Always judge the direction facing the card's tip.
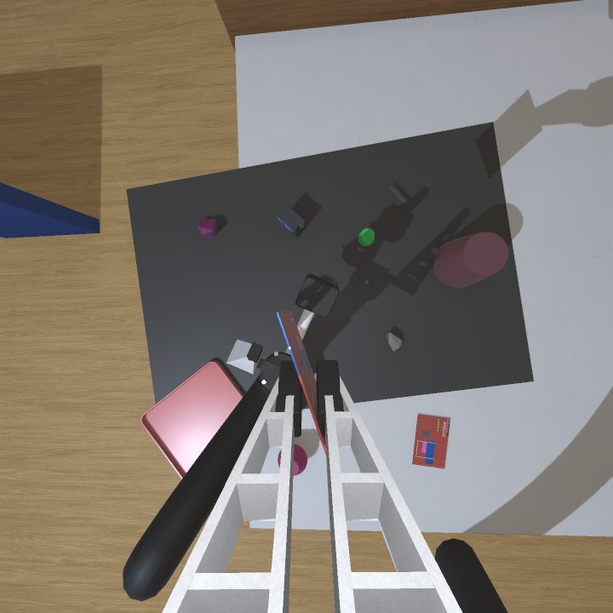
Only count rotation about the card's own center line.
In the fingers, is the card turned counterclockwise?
no
